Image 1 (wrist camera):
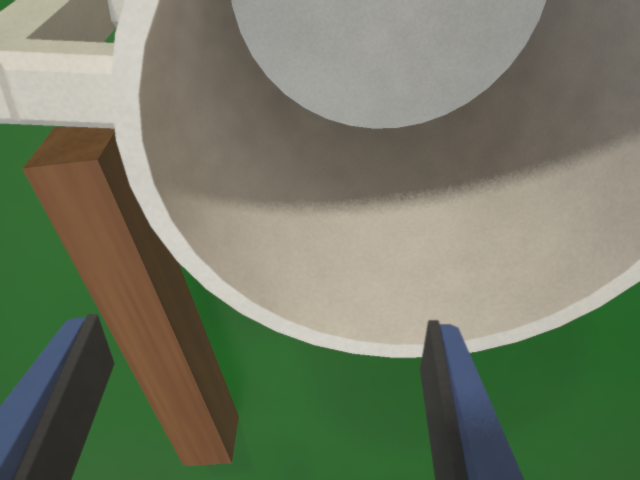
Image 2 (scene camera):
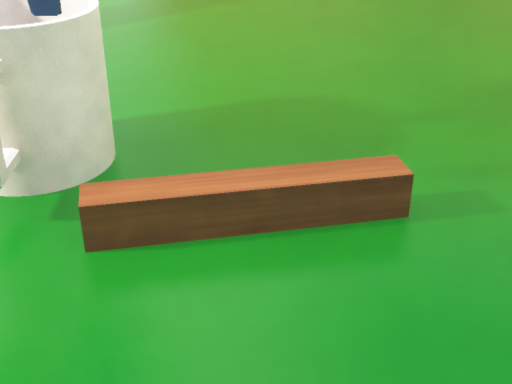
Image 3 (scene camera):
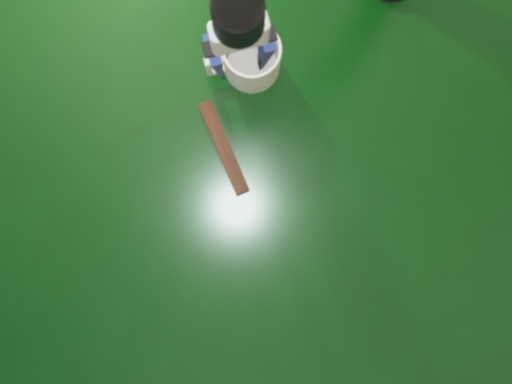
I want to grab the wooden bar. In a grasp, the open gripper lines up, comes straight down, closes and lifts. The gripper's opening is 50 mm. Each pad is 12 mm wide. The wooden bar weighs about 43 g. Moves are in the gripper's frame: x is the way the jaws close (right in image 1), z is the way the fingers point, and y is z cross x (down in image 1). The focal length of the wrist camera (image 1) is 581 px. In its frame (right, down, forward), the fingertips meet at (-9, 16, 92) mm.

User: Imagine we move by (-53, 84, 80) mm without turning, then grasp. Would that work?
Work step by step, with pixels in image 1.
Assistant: Open fingertips: (81, 324) and (220, 327)
Their height above the table: 12 mm
Way in: clear.
The fingers overlap it by 11 mm from their tips.
Width at the pads: 22 mm
Once gripped, the pads press on it about 5° from head-on.
Weight: about 43 g
Center of mass: (158, 324), 1 mm horizontally from the middle of where it's gripped
The pads can hold that.
Answer: Yes
